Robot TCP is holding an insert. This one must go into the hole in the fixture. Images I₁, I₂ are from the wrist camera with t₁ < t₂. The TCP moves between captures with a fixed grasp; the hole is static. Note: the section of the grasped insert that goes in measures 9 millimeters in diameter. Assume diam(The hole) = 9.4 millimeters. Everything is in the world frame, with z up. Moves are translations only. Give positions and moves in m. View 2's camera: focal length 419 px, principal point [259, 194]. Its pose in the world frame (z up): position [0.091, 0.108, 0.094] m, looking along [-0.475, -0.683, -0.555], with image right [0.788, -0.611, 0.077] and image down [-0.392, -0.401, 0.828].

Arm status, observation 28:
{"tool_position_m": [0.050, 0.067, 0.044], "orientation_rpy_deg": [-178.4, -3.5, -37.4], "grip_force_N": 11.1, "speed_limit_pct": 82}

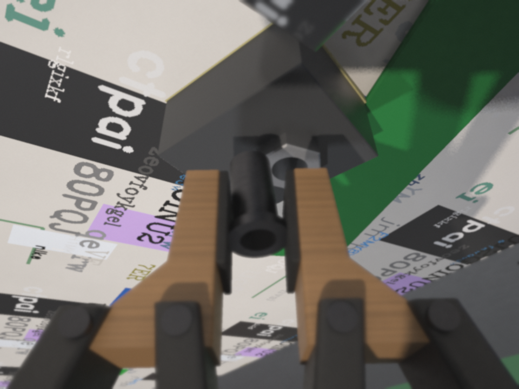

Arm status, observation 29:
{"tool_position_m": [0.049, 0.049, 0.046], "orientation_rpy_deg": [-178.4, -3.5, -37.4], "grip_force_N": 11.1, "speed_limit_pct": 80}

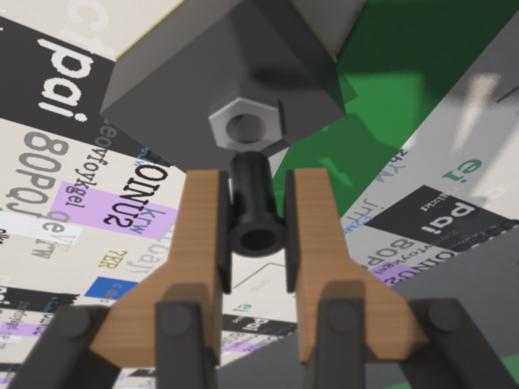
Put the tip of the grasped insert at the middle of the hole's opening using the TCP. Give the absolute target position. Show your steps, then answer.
Now at [0.049, 0.049, 0.046]
Move by [0.001, 0.002, -0.009]
x: 0.049 + 0.001 = 0.050
y: 0.049 + 0.002 = 0.051
z: 0.046 - 0.009 = 0.037
Final answer: [0.050, 0.051, 0.037]

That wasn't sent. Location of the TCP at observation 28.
[0.050, 0.067, 0.044]
